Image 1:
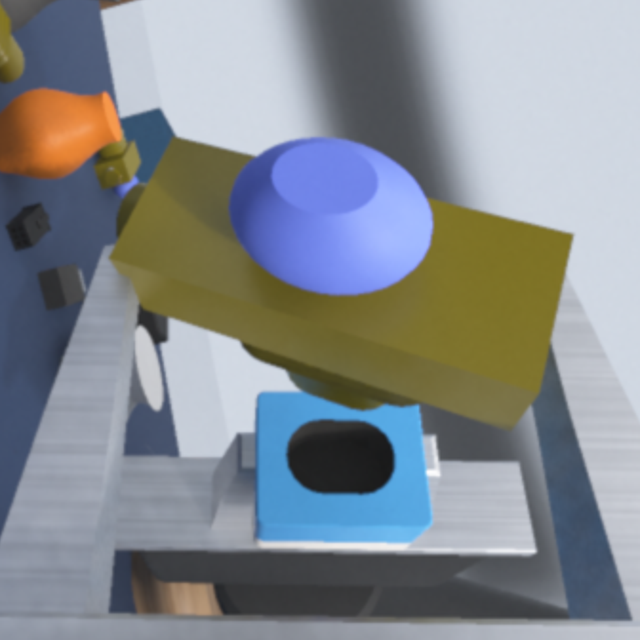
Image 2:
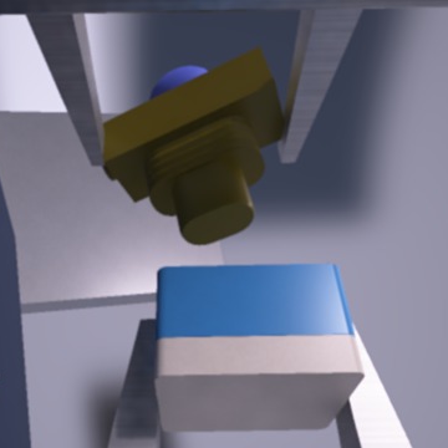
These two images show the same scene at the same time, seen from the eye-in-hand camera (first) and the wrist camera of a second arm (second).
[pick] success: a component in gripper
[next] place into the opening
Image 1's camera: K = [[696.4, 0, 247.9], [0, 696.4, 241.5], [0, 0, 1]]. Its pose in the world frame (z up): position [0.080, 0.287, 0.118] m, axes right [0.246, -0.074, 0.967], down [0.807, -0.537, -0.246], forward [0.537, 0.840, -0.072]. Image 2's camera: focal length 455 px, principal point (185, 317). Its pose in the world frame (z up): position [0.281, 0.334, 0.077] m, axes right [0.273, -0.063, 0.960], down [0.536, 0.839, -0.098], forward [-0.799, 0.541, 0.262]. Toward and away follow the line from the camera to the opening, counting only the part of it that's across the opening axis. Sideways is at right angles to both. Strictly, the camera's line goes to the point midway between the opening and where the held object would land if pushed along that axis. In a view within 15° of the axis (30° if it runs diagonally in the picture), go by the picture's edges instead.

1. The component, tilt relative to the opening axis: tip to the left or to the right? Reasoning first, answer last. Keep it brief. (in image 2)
Tip at (217, 225)
50 mm back along its center line: (185, 106)
If it were straight, that would be at (210, 115)
The difference has a component of 23.1 px to the left
At about 3.05 px/mm, that's 23.1 / 3.05 = 7.6 mm
Its back end leans asin(7.6 / 50) = 9° that way, so its tip points to the right
So: Right
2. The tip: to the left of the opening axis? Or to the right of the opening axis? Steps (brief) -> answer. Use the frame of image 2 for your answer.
Tip at (217, 225), opening at (241, 304)
Gap along the axis ≈ 31.1 mm
Pushed straight in, it lands at (224, 321)
Its miss has a component of 18.3 px to the left
Scale that way ≈ 4.38 px/mm
Offset = 18.3 / 4.38 = 4.2 mm
So: Left
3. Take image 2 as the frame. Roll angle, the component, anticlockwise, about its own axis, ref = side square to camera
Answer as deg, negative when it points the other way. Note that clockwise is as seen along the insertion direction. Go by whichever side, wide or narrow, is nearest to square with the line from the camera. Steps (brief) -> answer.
Across its tip, its midline runs from (184, 238) to (252, 211)
Square to the camera, that would run from (182, 235) to (253, 215)
So it's rolled about 9° clockwise
So: -9
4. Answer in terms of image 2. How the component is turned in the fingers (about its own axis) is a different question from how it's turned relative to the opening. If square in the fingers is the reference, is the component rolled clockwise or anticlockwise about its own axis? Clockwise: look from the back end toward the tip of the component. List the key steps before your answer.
Across its tip, its midline runs from (184, 238) to (252, 211)
Square in the fingers, that would run from (181, 230) to (253, 220)
So it's rolled about 21° clockwise
So: Clockwise
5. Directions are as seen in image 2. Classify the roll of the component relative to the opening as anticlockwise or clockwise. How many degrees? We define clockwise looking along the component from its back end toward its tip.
Clockwise, 22°
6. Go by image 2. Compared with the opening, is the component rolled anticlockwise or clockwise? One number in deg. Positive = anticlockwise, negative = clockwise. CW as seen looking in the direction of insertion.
-22
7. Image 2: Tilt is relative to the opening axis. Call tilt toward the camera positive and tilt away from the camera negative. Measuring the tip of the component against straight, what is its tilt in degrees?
-6°
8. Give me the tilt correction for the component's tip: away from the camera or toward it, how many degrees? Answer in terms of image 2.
Toward the camera, 6°
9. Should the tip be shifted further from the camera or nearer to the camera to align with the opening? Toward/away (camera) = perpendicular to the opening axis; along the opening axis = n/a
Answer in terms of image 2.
Nearer
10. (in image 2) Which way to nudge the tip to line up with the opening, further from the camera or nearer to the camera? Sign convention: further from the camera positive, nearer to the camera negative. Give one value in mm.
-6.4
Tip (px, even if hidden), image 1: (341, 367)
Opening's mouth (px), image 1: (340, 455)
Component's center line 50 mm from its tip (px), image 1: (329, 234)
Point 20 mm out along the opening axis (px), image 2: (235, 238)
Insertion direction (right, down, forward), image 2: [0.01, 0.84, -0.54]
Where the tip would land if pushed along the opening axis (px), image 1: (323, 424)
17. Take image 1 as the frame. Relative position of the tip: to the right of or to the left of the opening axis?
Left
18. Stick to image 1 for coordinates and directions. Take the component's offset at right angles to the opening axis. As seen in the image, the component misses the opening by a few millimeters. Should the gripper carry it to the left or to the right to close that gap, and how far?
To the right, 5.8 mm
